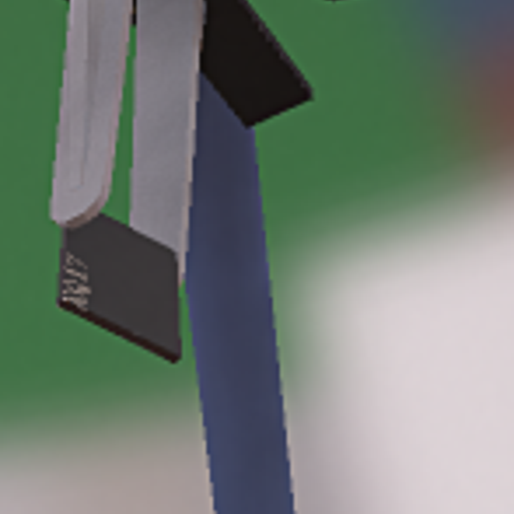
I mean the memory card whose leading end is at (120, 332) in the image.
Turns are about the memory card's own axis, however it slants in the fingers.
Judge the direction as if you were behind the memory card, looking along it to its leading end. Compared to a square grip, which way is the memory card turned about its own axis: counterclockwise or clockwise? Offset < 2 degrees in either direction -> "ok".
Clockwise
